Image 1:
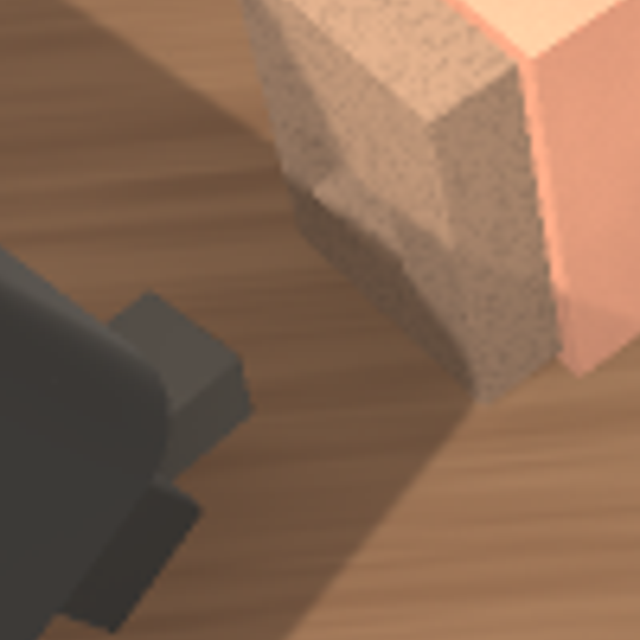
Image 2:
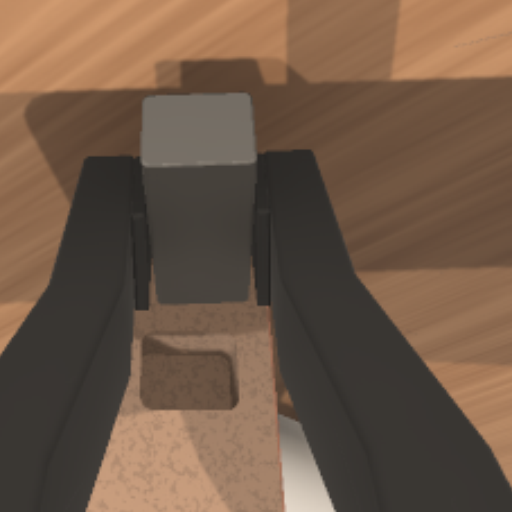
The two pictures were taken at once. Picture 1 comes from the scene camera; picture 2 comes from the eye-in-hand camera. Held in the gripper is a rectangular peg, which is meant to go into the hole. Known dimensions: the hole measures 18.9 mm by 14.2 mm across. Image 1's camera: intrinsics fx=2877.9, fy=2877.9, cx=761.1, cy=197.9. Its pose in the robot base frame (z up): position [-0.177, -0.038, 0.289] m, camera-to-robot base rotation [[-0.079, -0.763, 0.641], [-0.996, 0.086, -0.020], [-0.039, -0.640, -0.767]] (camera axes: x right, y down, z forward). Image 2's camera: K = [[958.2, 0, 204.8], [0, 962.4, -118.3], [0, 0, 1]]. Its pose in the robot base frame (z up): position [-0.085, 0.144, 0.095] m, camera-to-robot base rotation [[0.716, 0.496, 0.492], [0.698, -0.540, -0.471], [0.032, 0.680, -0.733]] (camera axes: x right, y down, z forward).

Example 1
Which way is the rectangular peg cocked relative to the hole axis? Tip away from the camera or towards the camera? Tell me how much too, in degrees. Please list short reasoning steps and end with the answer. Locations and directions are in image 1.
If it were straight, the rectangular peg would be seen about 76° from end-on
It's seen about 71° from end-on
Its rear end leans 76 - 71 = 5° towards the camera, so its tip points away from the camera
Answer: 5° away

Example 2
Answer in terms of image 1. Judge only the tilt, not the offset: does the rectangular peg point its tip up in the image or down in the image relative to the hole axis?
up

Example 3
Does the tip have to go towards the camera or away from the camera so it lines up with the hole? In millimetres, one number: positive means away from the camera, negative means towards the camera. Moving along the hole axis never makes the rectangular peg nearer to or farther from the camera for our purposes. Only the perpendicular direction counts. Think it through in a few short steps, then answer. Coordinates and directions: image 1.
Image 1: tip at (201, 351), hole at (350, 201)
Image 2: tip at (202, 271), hole at (189, 370)
Let g be the gap along the axis, d the offset away from image 1's camera, and s the offset downward in image 1
s ≈ 4.9 mm
In image 1 it looks 24.8 mm out along the axis: 0.95 g + 0.3 d = 24.8
In image 2 it looks 16.0 mm out along the axis: 0.36 g + 0.87 d + 0.34 s = 16.0
Solving: g = 24.0 mm, d = 6.5 mm
Answer: -6.5
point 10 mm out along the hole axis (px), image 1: (284, 245)
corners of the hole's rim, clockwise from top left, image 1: (294, 120), (390, 206), (406, 281), (313, 195)
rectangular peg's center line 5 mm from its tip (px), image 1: (170, 376)
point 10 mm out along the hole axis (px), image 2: (194, 349)
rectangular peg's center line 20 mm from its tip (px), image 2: (200, 220)
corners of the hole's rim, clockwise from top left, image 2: (141, 331), (236, 332), (240, 410), (139, 409)
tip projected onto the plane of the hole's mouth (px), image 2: (189, 326)
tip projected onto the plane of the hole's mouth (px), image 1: (360, 243)

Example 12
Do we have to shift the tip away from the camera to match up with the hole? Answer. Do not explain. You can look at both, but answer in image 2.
no

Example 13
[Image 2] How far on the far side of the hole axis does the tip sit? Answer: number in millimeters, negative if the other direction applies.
+8.0

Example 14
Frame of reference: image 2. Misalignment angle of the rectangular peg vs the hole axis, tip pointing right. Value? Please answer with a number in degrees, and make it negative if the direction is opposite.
+6

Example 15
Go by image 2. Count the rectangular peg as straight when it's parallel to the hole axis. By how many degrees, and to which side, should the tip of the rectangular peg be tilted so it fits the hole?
6° to the left
